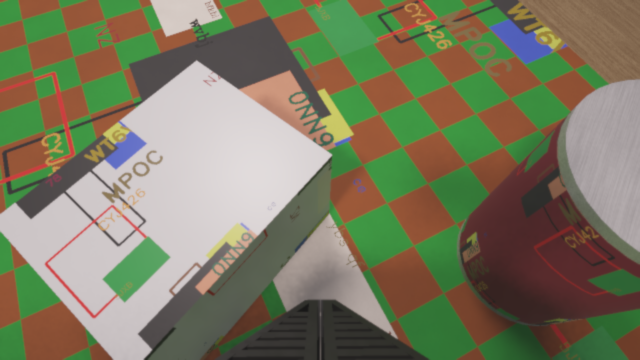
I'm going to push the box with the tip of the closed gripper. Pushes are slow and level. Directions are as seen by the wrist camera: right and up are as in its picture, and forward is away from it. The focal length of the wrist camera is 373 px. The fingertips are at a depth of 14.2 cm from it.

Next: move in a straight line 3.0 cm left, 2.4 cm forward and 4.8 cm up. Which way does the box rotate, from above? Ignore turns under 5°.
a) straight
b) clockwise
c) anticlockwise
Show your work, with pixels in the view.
The push goes from (320, 317) to (252, 190).
In the view, it goes mostly up.
The center of mass is at (195, 217). Projected to the push's height, it's at (175, 193).
The push's line passes right of the center of mass.
Pushing up, right of the center of mass, turns it counterclockwise.
Answer: c

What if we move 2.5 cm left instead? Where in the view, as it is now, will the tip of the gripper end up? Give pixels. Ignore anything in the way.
(254, 317)

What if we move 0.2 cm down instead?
(320, 321)

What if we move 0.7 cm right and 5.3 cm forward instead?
(333, 279)
